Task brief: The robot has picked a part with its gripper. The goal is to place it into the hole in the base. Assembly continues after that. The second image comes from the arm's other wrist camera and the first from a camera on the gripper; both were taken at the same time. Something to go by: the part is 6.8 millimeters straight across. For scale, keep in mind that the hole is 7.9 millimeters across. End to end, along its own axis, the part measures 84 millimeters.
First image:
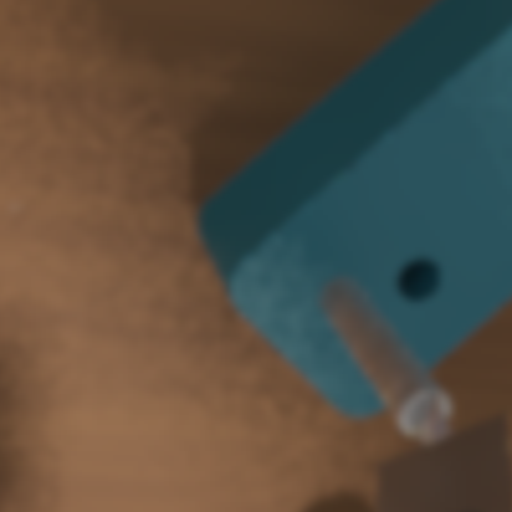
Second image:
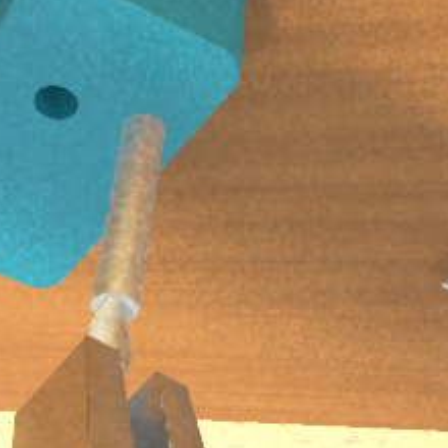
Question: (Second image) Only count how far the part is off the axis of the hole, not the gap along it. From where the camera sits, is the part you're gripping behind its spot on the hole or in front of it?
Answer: In front

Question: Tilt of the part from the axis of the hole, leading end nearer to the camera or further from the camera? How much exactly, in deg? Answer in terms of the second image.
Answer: 0°

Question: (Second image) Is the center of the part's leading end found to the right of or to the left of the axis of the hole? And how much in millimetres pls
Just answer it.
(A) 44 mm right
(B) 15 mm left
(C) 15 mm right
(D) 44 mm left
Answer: C

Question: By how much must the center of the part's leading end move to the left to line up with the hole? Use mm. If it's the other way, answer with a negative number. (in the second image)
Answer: +15
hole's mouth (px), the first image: [419, 280]
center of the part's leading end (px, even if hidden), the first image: [339, 295]
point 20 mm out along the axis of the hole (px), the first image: [465, 331]
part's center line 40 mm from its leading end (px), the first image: [433, 425]
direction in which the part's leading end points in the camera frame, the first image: [-0.31, -0.41, 0.86]
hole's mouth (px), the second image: [55, 102]
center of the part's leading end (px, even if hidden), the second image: [144, 126]
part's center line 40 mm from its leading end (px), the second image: [111, 324]
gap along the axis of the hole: 8 mm
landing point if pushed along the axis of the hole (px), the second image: [149, 92]
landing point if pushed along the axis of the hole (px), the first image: [324, 275]
